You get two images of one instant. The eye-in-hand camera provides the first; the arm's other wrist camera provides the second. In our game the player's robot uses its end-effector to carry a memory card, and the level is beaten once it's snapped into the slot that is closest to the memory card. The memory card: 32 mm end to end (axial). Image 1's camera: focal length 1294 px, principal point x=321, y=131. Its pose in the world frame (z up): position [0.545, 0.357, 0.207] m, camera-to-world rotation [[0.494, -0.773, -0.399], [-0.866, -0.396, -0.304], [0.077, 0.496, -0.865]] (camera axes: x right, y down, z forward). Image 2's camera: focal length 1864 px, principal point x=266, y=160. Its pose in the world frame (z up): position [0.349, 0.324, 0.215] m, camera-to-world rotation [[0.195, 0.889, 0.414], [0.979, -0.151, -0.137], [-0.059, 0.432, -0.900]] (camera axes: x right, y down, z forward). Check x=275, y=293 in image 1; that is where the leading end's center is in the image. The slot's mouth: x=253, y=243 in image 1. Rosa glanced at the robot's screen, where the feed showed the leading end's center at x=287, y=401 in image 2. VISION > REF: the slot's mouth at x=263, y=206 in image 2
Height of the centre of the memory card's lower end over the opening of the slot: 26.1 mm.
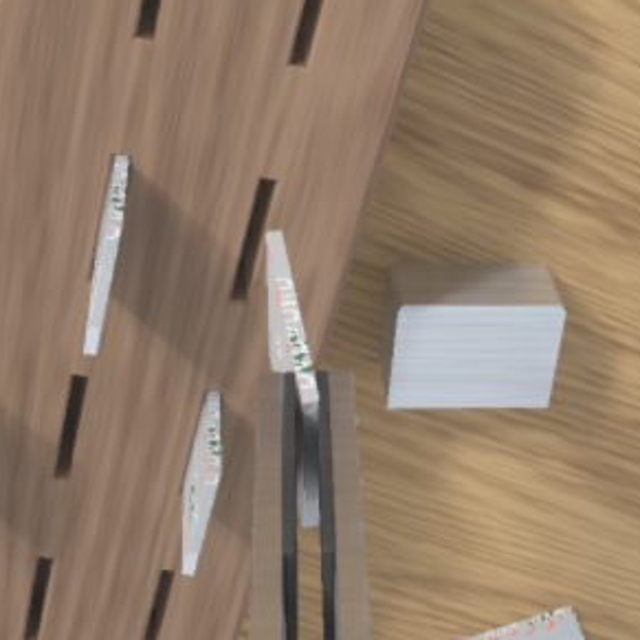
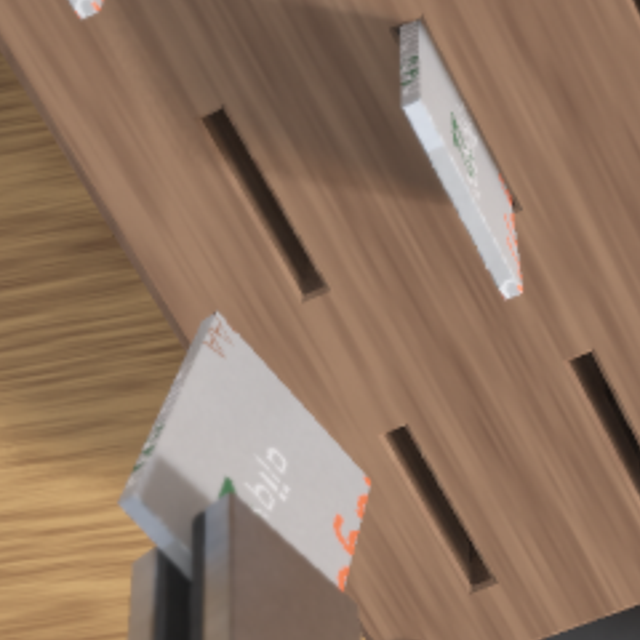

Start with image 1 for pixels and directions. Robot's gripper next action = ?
Tilt the memory card's back end 5° left and 6° to the near side, pivoting on its leading end. Roll it 14° clockwise, as seen from its back end. Move the memory card 2.9 mm left and 9.0 mm to the far side. Then guide it straight in.
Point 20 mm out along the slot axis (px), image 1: x=257, y=318
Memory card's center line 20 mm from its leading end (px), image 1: x=296, y=396
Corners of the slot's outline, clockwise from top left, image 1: x=260, y=179, x=277, y=182, x=246, y=303, x=229, y=301
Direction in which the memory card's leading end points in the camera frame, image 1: [-0.17, -0.58, 0.80]
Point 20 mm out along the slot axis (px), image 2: x=251, y=295
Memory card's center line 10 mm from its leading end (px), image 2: x=268, y=455
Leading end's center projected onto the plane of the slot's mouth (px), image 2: x=299, y=274
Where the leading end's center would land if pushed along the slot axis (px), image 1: x=267, y=196
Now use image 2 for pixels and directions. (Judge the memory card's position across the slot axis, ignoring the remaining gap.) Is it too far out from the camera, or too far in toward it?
Too far out from the camera, 8.1 mm.
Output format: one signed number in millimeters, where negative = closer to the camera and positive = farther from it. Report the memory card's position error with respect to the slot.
8.1
